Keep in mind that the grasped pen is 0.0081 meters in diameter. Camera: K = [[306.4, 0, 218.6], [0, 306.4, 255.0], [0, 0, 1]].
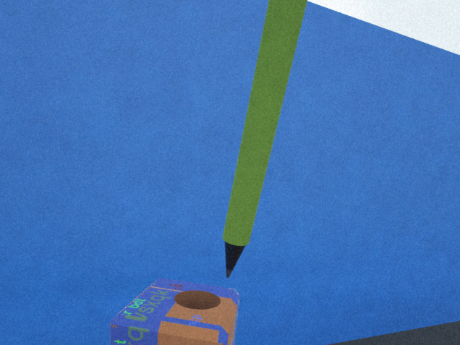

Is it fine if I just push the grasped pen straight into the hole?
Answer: Not yet. Swing the grasped pen's tail end 4.9° to the left and 11.9° away from the viewer, pivoting on its leading end. Shift the grasped pen 9 mm to the left and 3 mm away from the viewer. Then guide it straight in.
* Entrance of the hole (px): (197, 299)
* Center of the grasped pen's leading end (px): (227, 277)
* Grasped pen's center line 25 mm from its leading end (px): (244, 201)
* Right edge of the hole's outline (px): (220, 301)
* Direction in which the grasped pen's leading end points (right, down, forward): [-0.17, 0.88, 0.45]
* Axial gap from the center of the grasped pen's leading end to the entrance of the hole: 10 mm
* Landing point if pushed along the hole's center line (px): (224, 305)
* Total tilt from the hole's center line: 12.9°
